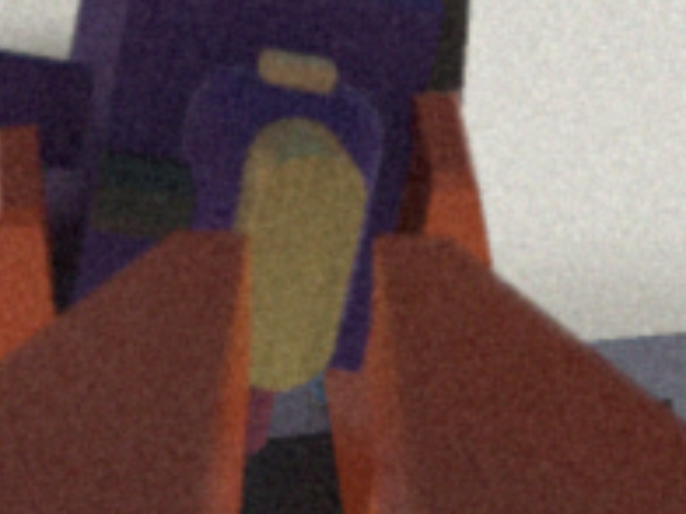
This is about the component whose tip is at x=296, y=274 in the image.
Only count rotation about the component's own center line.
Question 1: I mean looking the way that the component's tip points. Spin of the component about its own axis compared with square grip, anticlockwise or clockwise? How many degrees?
15° anticlockwise

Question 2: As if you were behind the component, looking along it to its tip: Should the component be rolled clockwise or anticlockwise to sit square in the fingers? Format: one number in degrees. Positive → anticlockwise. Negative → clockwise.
-15
